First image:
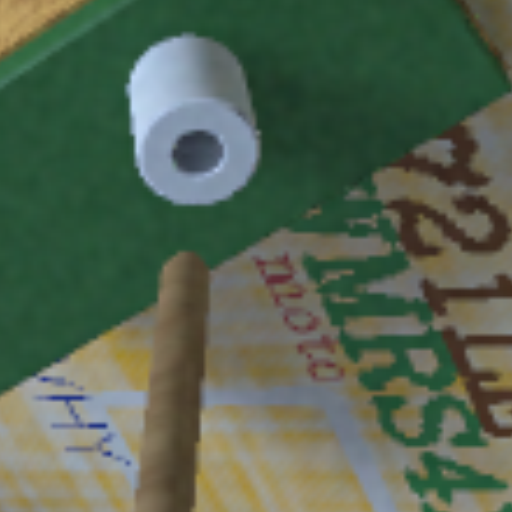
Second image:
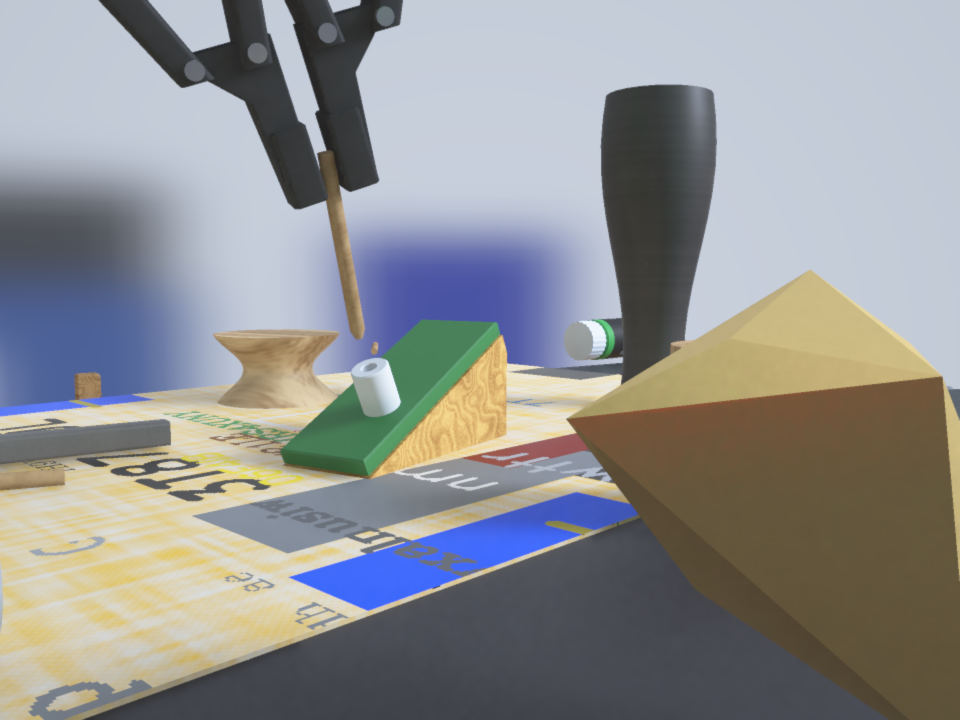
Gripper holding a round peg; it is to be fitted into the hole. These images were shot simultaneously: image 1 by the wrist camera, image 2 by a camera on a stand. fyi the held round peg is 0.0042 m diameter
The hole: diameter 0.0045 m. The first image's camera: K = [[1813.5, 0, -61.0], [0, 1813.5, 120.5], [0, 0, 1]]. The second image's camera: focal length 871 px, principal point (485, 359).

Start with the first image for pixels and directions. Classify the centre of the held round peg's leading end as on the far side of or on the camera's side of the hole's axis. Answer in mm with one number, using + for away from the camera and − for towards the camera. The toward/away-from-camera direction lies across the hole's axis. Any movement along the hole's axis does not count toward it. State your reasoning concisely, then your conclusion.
The first image: leading end at (187, 260), hole at (198, 154)
The second image: leading end at (358, 338), hole at (369, 367)
Let g be the gap along the axis, d the offset away from the first image's camera, and s the offset to the right in the first image
s ≈ -2.4 mm
In the first image it looks 9.0 mm out along the axis: 0.49 g + 0.87 d + 0.01 s = 9.0
In the second image it looks 8.7 mm out along the axis: 0.9 g + 0.41 d - 0.15 s = 8.7
Solving: g = 6.1 mm, d = 6.9 mm
Answer: 6.9
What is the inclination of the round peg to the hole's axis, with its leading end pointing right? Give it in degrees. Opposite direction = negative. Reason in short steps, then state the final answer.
Leading end at (187, 260)
30 mm back along its center line: (166, 478)
If it were straight, that would be at (220, 480)
The difference has a component of 52.4 px left
At about 13.8 px/mm, that's 52.4 / 13.8 = 3.8 mm
Its tail end leans asin(3.8 / 30) = 7° that way, so its leading end points right
Answer: 7
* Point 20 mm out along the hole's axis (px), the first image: (220, 276)
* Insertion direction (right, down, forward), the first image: [0.04, -0.46, 0.88]
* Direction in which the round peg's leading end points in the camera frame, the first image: [0.17, -0.46, 0.87]
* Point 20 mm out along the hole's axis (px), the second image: (348, 303)
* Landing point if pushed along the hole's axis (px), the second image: (365, 356)
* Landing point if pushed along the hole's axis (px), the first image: (182, 224)
